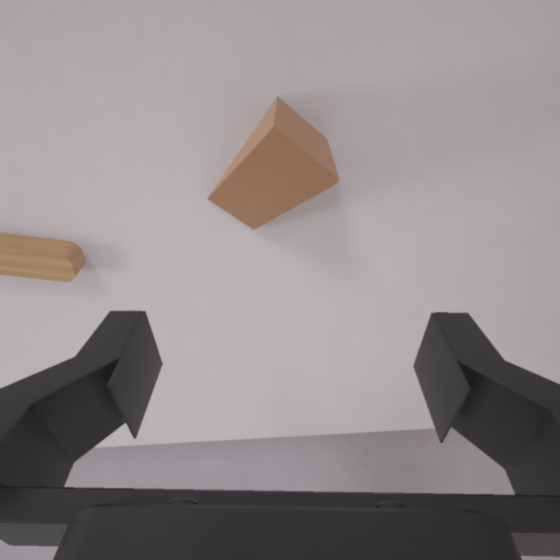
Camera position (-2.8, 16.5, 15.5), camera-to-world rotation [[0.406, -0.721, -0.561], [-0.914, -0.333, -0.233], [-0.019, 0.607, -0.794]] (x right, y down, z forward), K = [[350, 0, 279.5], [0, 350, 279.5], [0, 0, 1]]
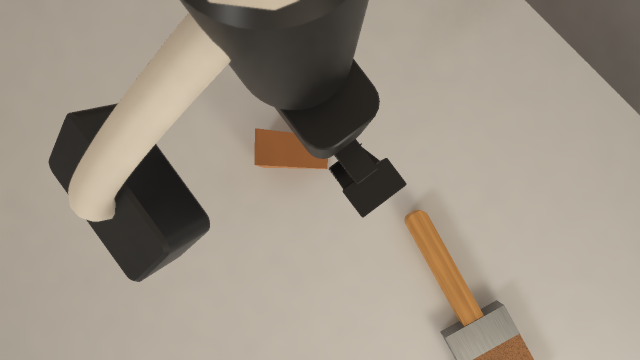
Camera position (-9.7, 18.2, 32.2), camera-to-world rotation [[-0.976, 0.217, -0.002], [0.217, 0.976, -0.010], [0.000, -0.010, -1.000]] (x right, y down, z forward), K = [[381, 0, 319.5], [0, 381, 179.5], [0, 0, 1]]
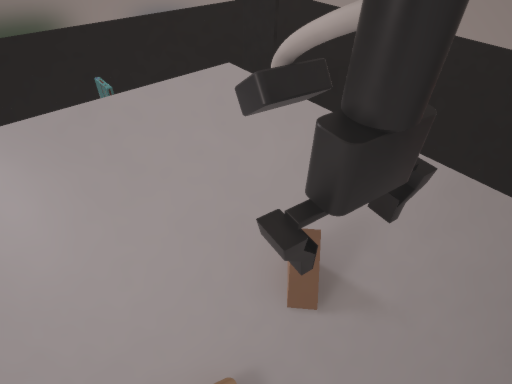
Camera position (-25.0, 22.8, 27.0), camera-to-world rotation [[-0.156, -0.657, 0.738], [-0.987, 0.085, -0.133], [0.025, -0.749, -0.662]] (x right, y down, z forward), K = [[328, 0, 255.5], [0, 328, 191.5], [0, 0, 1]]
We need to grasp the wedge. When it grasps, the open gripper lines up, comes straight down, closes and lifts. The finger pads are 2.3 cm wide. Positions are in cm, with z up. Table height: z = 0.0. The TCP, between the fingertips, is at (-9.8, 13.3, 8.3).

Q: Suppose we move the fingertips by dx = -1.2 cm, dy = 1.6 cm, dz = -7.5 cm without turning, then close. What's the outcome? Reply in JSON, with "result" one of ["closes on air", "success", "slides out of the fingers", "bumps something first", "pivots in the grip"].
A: {"result": "slides out of the fingers"}

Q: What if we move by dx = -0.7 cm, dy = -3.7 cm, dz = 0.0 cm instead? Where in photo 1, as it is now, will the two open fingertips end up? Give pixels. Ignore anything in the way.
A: (260, 384) and (499, 387)

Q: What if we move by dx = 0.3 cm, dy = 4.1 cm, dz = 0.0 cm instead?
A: (6, 286) and (302, 288)

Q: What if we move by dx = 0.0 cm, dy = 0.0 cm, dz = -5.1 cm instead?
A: (192, 247) and (383, 248)

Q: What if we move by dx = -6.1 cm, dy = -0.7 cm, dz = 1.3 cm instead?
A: (130, 472) and (342, 475)
